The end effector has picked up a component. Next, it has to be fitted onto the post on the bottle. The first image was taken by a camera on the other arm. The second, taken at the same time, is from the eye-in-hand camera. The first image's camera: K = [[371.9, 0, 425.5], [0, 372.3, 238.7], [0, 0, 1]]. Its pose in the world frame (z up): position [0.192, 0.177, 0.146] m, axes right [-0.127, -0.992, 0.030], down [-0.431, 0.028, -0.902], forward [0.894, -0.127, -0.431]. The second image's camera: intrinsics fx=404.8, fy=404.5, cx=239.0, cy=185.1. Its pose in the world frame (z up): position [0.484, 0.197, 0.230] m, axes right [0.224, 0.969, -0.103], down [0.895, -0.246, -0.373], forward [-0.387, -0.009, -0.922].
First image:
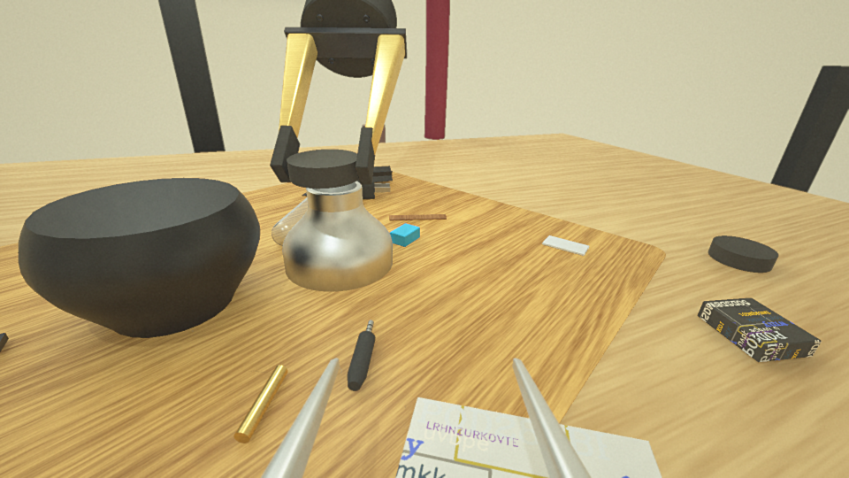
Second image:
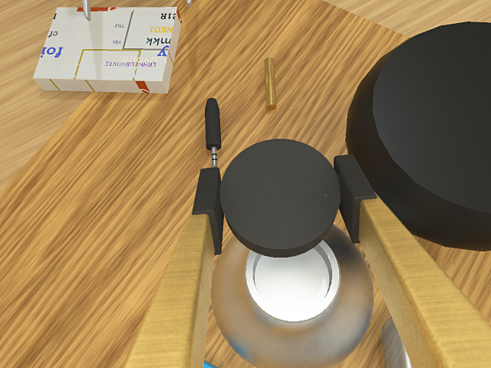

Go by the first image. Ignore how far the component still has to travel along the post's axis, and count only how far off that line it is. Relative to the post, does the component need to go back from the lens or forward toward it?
Back from the lens, 25.0 mm.
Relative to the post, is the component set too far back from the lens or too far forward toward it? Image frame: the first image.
Too far forward toward the lens, 25.0 mm.
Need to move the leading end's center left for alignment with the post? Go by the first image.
no
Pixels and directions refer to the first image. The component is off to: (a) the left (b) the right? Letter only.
a
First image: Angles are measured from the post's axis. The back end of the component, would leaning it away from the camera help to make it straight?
Yes
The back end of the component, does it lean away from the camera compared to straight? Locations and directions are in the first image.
No
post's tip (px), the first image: (334, 185)
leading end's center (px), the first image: (326, 177)
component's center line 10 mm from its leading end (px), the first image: (324, 161)
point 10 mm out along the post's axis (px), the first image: (333, 172)
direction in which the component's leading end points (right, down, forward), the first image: [-0.01, 0.89, 0.46]
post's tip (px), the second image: (292, 272)
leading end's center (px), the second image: (279, 203)
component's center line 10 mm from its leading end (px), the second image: (279, 193)
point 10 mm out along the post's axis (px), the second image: (292, 267)
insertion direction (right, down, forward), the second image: [0.10, 0.37, 0.92]
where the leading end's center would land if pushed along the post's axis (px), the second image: (279, 213)
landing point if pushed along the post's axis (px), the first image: (327, 197)
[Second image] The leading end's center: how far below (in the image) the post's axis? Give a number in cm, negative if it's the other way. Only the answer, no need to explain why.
-2.51
